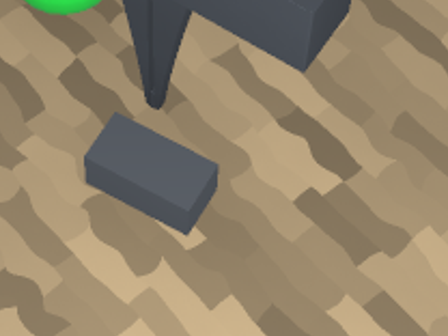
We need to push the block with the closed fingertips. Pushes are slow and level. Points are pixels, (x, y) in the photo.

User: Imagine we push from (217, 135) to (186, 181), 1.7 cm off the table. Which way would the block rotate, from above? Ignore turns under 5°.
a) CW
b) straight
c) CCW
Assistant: a
